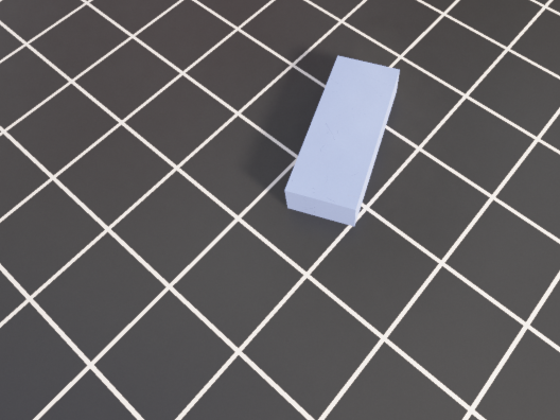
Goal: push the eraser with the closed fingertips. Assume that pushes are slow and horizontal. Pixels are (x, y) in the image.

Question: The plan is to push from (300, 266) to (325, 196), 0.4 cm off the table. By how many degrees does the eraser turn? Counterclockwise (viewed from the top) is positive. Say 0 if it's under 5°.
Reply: 0

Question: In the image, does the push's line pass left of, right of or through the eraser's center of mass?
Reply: Through it

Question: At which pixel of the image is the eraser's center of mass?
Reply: (345, 136)

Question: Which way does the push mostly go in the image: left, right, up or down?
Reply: up
